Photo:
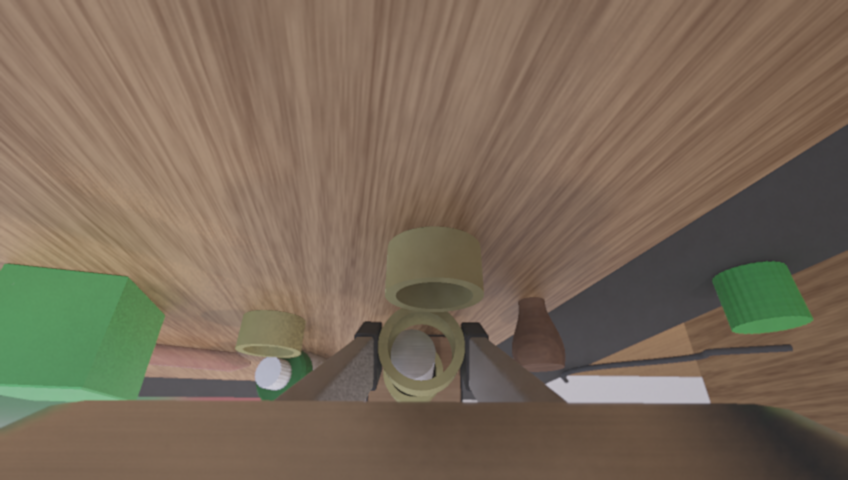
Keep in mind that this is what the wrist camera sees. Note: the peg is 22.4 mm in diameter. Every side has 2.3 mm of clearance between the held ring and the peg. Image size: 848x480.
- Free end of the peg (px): (411, 353)
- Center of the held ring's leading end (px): (421, 354)
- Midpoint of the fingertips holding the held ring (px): (421, 346)
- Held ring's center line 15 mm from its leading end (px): (421, 346)
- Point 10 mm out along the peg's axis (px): (410, 348)
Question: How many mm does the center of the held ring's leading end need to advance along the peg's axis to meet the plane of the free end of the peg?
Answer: Unclear when looking along the axis: roughly 0 to 17 mm. A look from the side would settle it.
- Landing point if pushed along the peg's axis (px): (421, 357)
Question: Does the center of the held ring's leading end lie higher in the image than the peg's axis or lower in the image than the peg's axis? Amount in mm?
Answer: Lower, 2 mm
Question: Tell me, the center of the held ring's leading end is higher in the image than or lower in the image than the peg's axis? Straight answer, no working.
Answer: Lower
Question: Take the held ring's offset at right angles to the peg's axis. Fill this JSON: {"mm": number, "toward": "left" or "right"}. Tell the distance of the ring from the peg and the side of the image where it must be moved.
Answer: {"mm": 5, "toward": "left"}
